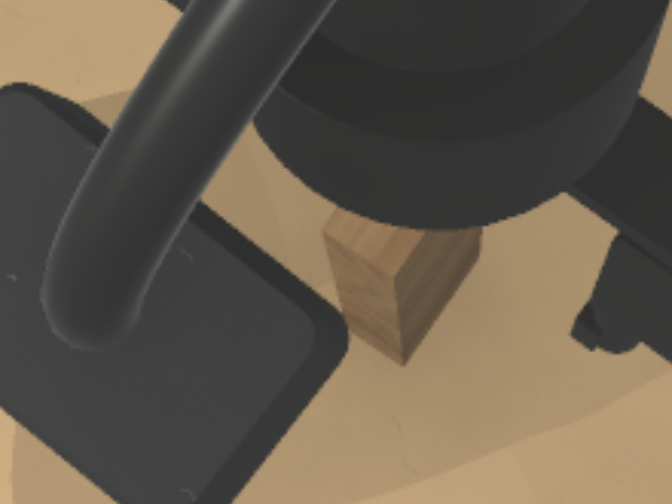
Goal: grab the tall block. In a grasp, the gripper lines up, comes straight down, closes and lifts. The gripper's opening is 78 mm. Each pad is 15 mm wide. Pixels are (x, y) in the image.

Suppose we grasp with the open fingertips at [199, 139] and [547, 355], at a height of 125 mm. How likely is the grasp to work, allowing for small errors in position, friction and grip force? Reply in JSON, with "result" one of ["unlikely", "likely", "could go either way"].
{"result": "could go either way"}
